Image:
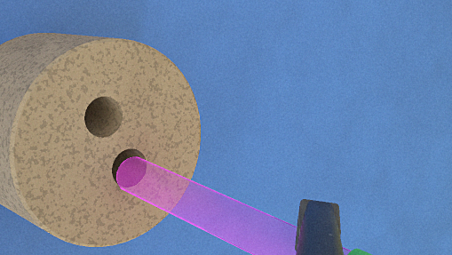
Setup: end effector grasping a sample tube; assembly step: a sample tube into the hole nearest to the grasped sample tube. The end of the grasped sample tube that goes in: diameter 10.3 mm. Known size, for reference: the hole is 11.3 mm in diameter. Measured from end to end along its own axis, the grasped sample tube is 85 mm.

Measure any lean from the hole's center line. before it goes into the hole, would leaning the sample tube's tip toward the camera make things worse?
yes
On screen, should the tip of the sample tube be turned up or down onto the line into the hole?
down
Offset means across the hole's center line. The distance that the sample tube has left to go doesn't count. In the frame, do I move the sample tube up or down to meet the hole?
up
